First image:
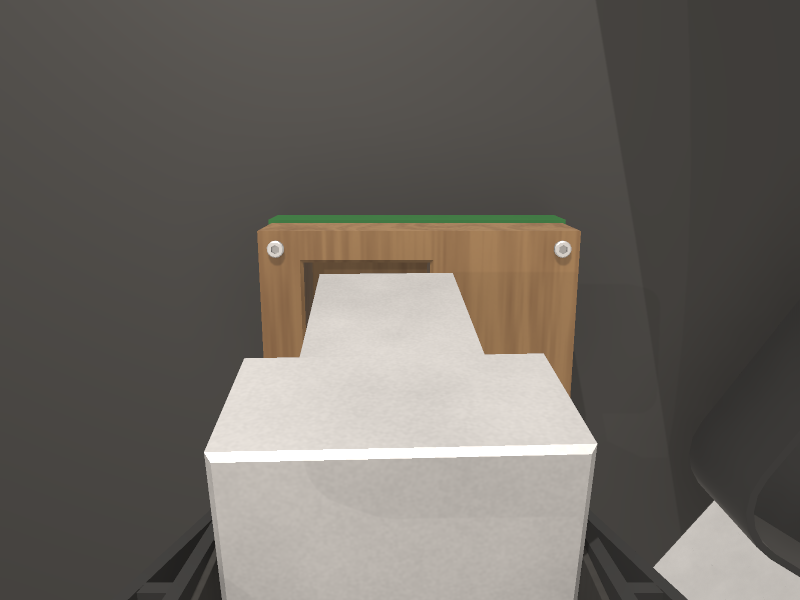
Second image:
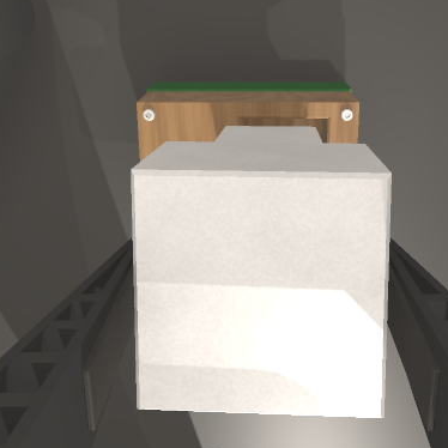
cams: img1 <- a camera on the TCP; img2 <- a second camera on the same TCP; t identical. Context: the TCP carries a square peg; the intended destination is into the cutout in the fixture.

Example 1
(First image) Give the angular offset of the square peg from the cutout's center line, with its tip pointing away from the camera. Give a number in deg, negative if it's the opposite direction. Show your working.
If it were straight, the square peg would be seen about 16° from end-on
It's seen about 24° from end-on
Its back end leans 24 - 16 = 8° further from the camera, so its tip points nearer to the camera
Final answer: -8

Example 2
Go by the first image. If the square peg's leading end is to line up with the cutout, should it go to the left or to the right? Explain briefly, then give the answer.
Tip at (386,334), cutout at (367,324)
Gap along the axis ≈ 11.5 mm
Pushed straight in, it lands at (387,324)
Its miss has a component of 20.0 px to the right
Scale that way ≈ 3.15 px/mm
Offset = 20.0 / 3.15 = 6.3 mm
Final answer: left

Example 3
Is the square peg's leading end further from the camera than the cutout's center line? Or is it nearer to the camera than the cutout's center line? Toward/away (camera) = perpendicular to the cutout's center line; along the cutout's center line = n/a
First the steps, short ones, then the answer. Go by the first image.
The first image: tip at (386,334), cutout at (367,324)
The second image: tip at (270,170), cutout at (283,160)
Let g be the gap along the axis, d the offset away from the first image's camera, and s the offset to the right in the first image
s ≈ 6.3 mm
In the first image it looks 1.9 mm out along the axis: 0.27 g + 0.96 d - 0.06 s = 1.9
In the second image it looks 3.4 mm out along the axis: 0.36 g - 0.9 d - 0.25 s = 3.4
Solving: g = 11.6 mm, d = -0.9 mm
Final answer: nearer

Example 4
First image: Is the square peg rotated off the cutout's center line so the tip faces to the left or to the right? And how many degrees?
3 degrees left
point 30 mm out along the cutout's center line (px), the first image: (361,353)
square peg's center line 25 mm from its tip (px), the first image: (389,372)
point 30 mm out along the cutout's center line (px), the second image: (287,188)
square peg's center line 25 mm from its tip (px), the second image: (268,187)
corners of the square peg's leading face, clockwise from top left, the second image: (225,125), (315,126), (314,213), (226,212)
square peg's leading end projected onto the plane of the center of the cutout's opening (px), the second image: (269,160)
